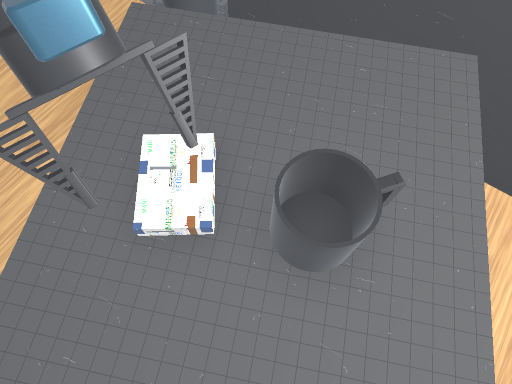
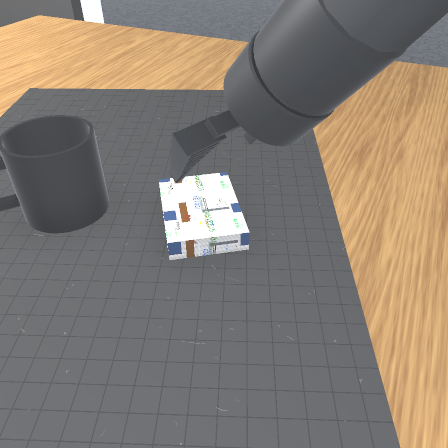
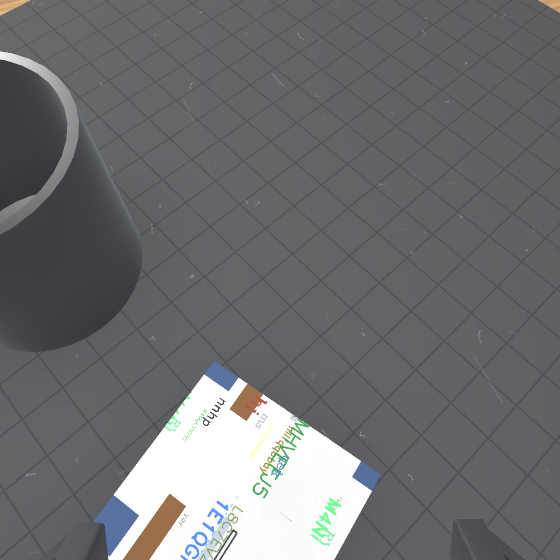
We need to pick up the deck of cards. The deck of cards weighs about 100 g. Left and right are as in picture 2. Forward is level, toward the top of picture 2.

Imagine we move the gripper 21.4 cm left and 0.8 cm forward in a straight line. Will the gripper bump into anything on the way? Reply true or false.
true
